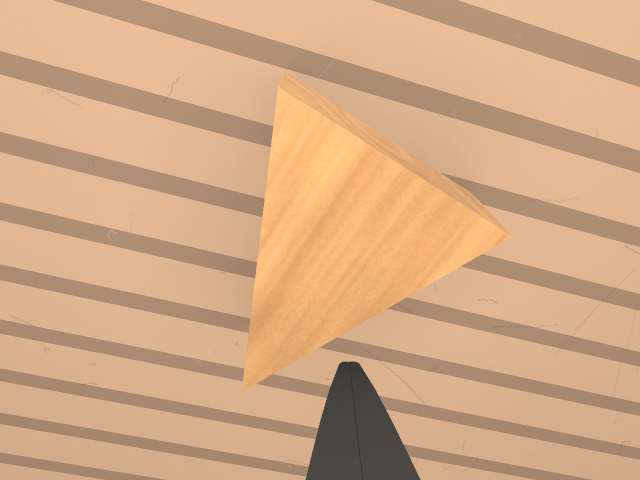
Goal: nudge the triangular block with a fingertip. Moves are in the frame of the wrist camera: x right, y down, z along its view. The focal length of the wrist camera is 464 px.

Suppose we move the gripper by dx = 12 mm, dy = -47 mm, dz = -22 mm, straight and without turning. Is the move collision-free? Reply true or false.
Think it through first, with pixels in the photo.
Path of the gripper's tip: (348, 365) to (404, 196)
Height above the table: 14 mm to 14 mm
After 22 mm, a finger hits the triangular block at (349, 329).
Answer: false
